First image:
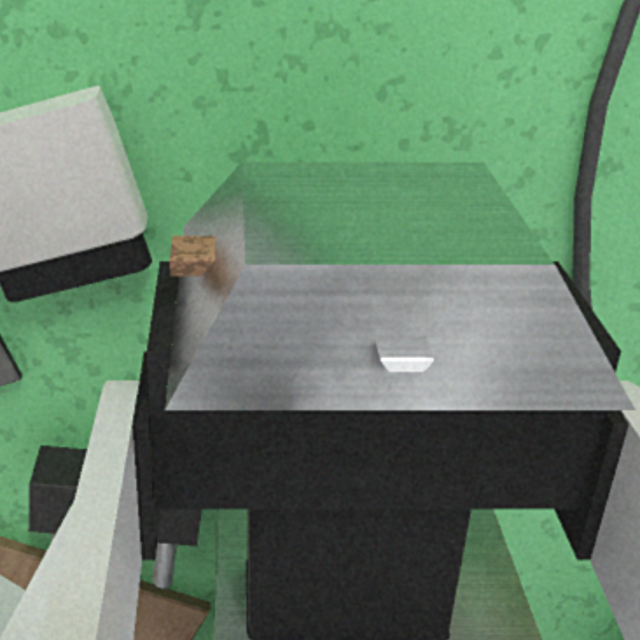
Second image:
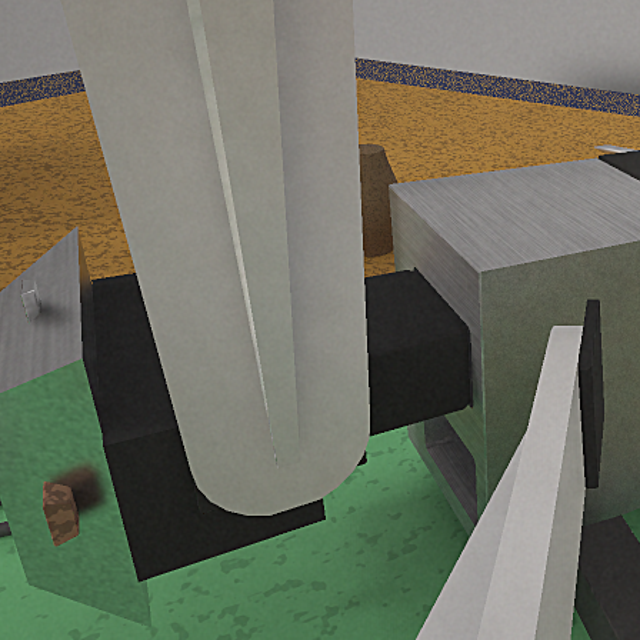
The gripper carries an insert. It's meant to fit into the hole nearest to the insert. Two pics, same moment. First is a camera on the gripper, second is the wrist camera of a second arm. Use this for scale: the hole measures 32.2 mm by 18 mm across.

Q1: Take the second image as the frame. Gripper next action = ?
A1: It's lined up and straight, so slide it straight in.
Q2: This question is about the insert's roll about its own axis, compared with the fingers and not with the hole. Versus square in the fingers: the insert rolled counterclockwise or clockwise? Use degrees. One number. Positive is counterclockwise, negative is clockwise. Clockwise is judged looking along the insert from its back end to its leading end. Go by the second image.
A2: 0
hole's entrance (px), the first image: [343, 596]
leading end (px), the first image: [343, 596]
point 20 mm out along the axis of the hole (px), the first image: [351, 505]
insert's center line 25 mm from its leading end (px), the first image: [353, 480]
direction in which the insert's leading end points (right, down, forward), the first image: [0.00, 0.87, 0.50]
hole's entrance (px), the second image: [441, 334]
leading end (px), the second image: [441, 334]
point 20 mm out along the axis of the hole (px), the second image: [339, 358]
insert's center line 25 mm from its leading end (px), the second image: [310, 364]
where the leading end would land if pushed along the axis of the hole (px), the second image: [441, 334]
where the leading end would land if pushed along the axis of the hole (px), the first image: [343, 596]
